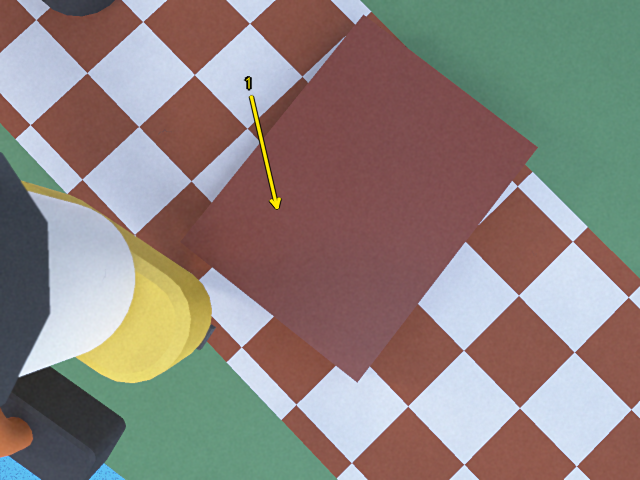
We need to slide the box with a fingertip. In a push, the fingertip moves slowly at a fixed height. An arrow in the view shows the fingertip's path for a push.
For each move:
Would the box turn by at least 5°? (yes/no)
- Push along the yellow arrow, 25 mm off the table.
yes
